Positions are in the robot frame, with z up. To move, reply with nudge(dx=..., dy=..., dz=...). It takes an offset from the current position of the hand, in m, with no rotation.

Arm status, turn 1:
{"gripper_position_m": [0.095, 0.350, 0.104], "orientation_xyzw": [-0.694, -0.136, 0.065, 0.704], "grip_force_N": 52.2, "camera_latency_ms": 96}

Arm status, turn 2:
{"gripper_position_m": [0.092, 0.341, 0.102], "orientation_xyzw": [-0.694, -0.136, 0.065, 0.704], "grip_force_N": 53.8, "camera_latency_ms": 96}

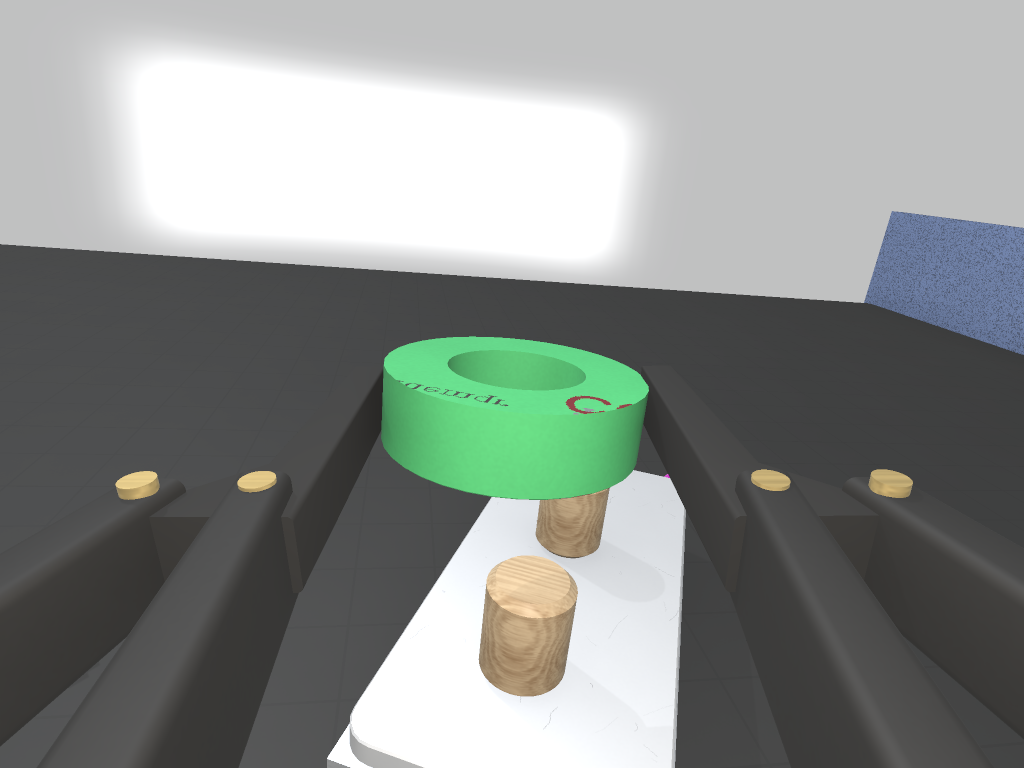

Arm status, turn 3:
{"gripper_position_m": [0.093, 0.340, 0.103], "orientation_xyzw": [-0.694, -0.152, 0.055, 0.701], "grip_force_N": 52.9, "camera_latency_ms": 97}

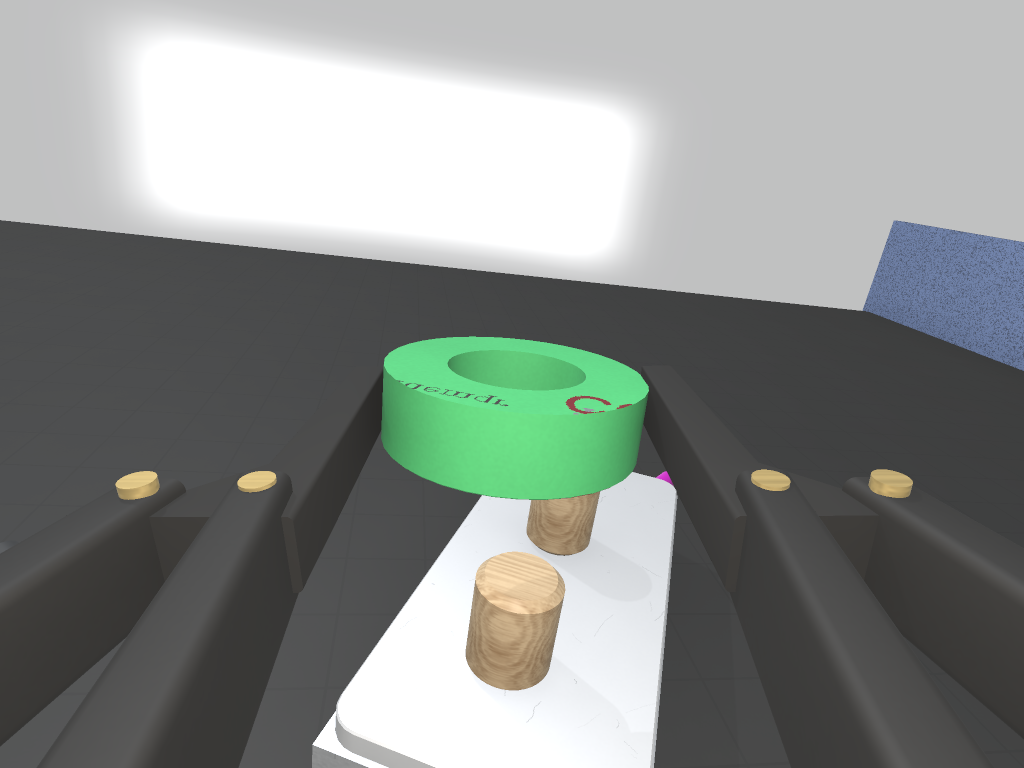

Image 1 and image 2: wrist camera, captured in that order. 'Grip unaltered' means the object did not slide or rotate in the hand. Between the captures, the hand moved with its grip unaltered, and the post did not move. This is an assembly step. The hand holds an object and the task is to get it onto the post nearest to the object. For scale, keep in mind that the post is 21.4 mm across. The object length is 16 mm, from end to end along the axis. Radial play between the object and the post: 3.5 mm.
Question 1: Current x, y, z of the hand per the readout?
[0.093, 0.340, 0.103]
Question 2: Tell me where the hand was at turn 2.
[0.092, 0.341, 0.102]
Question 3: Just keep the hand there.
nudge(dx=0.000, dy=0.000, dz=0.000)
